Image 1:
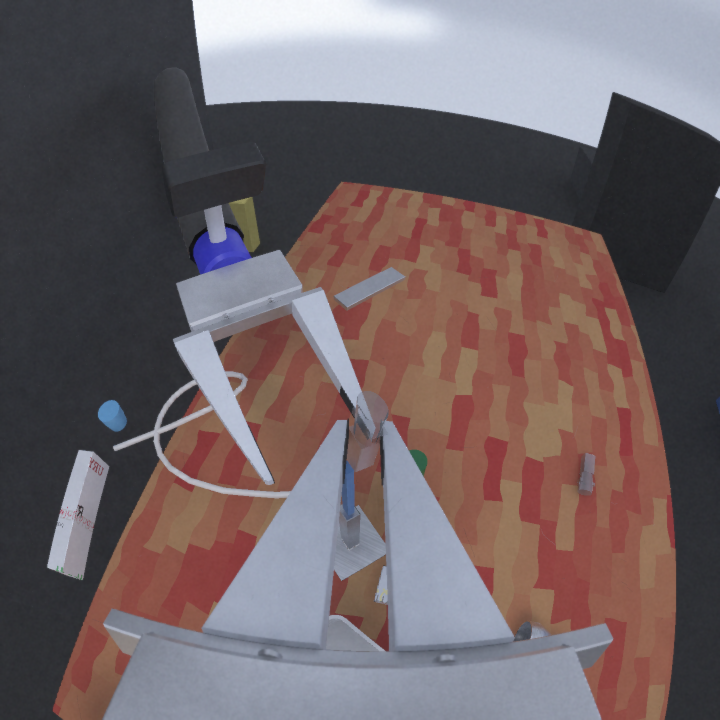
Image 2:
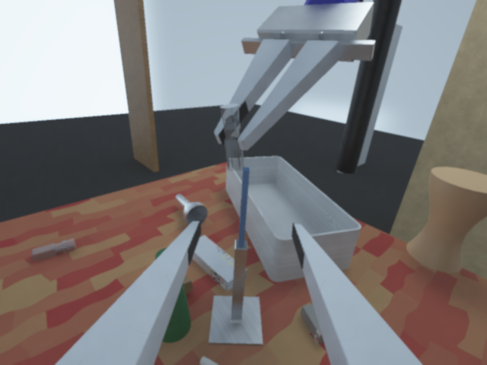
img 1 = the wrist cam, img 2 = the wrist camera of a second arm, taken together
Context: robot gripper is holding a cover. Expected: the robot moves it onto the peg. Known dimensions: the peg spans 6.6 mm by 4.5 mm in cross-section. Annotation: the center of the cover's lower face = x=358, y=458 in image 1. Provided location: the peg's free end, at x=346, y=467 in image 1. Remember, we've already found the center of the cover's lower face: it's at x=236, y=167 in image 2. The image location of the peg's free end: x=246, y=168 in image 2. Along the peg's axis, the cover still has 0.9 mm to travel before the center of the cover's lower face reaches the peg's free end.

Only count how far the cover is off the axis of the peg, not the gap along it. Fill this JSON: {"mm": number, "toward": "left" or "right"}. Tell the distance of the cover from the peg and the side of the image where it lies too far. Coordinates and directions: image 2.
{"mm": 7.2, "toward": "left"}

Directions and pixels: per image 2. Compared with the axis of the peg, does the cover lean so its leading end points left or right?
Right

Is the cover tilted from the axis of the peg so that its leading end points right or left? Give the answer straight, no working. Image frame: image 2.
Right

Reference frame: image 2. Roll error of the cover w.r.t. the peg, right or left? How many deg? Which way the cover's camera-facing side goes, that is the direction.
Left, 5 deg

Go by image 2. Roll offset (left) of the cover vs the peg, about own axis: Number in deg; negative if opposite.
5

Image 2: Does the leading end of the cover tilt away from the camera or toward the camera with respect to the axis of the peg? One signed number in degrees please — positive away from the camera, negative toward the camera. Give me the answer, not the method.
0

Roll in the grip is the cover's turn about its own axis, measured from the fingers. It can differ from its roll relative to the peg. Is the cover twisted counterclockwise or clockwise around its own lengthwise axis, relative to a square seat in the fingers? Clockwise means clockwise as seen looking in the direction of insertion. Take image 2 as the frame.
Counterclockwise

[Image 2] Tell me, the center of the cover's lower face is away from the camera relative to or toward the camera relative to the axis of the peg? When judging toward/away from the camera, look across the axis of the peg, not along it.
Toward

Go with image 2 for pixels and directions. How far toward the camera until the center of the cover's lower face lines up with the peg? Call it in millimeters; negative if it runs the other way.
-0.9
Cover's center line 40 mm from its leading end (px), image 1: x=371, y=409
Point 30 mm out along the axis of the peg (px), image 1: x=345, y=438
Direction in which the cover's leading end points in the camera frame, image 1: [-0.14, 0.69, 0.71]
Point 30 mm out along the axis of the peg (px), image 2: x=249, y=127
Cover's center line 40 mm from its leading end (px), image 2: x=229, y=109
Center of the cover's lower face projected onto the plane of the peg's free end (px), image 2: x=236, y=168
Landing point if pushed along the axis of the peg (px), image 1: x=358, y=459

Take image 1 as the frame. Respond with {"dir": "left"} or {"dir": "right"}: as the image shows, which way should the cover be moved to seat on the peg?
{"dir": "left"}

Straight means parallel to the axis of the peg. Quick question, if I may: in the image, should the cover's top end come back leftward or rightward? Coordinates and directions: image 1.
It should come back 7° leftward.
